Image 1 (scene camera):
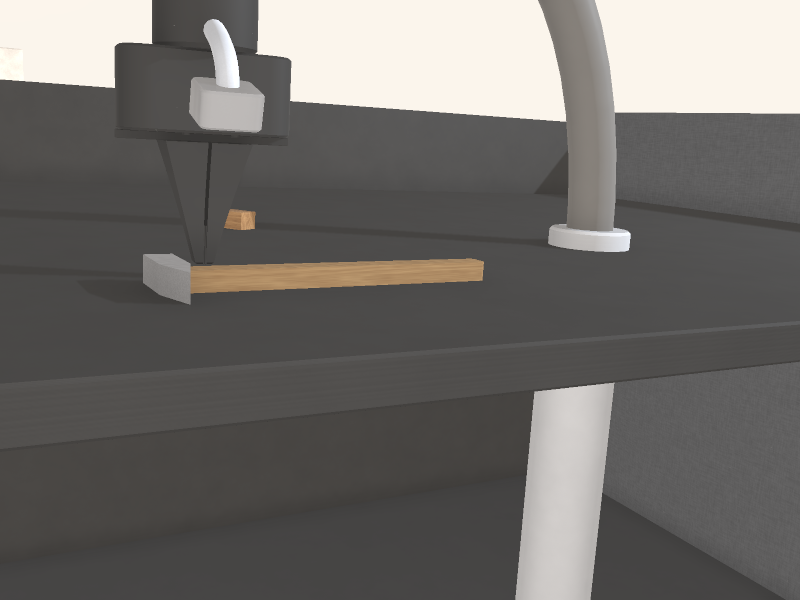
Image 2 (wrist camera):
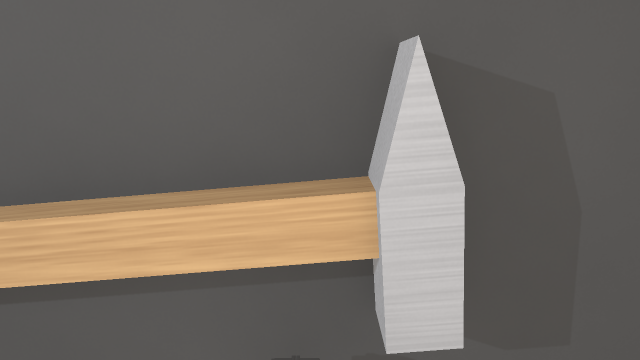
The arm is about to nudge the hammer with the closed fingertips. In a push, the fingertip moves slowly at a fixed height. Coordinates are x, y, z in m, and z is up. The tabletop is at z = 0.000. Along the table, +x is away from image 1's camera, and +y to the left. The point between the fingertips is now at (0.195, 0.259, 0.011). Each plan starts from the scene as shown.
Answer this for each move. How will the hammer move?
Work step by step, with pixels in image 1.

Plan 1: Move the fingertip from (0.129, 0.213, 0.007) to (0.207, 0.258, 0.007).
Center of mass: (202, 275)
Path: (250, 288) to (207, 266)
Looking along the push, its line passes 0.021 m right of the center of mass.
Pushing on the right turns it counterclockwise.
Answer: It slides, and turns counterclockwise by about 65° (seen from above).

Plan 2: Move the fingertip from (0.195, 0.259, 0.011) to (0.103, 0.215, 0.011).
Center of mass: (202, 275)
Path: (202, 262) to (239, 288)
Looking along the push, its line passes 0.010 m left of the center of mass.
Pushing on the left turns it clockwise.
Answer: It slides, and turns clockwise by about 50° (seen from above).

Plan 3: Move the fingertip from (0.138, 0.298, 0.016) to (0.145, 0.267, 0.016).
Center of mass: (202, 275)
Path: (123, 265) to (173, 266)
Looking along the push, its line passes 0.001 m right of the center of mass.
That leaves almost no lever to turn it.
Answer: It slides along with almost no turn.

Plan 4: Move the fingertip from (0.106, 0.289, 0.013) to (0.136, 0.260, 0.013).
Center of mass: (202, 275)
Path: (122, 278) to (180, 273)
Looking along the push, its line passes 0.002 m right of the center of mass.
That leaves almost no lever to turn it.
Answer: It slides along with almost no turn.

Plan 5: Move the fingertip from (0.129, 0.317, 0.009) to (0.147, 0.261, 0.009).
Center of mass: (202, 275)
Path: (91, 276) to (183, 276)
The line of the push goes through the center of mass.
That leaves almost no lever to turn it.
Answer: It slides along with almost no turn.

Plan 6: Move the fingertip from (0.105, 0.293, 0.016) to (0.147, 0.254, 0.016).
Center of mass: (202, 275)
Path: (116, 274) to (194, 267)
Looking along the push, its line passes 0.001 m left of the center of mass.
That leaves almost no lever to turn it.
Answer: It slides along with almost no turn.

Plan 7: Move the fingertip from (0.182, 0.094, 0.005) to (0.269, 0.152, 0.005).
Center of mass: (202, 275)
Path: (427, 287) to (354, 264)
Looking along the push, its line passes 0.147 m right of the center of mass.
Pushing on the right turns it counterclockwise.
Answer: It slides, and turns counterclockwise by about 25° (seen from above).

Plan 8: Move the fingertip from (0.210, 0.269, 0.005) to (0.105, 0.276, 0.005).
Center of mass: (202, 275)
Path: (193, 266) to (143, 291)
Looking along the push, its line passes 0.024 m right of the center of mass.
Pushing on the right turns it counterclockwise.
Answer: It slides, and turns counterclockwise by about 60° (seen from above).
